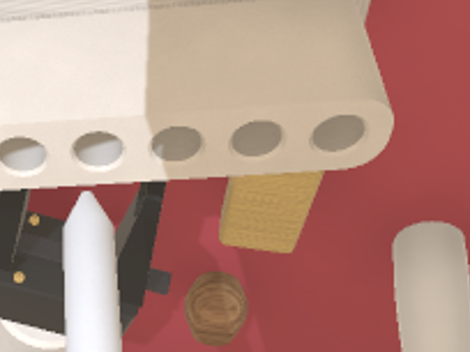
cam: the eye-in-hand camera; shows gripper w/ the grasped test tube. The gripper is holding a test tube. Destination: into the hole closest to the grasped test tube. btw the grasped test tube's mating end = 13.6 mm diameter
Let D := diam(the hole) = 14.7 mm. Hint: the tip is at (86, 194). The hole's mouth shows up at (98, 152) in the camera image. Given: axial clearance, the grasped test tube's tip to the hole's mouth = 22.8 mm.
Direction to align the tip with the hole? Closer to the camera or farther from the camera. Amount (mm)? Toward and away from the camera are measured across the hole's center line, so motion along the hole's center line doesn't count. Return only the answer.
7 mm farther
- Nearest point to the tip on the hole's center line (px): (98, 210)
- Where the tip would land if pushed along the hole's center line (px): (87, 136)
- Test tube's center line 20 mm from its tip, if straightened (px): (86, 252)
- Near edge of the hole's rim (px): (98, 134)
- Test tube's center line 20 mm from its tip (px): (89, 253)
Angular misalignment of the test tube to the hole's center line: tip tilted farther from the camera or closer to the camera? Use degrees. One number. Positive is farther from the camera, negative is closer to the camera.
-2
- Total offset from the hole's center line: 7 mm
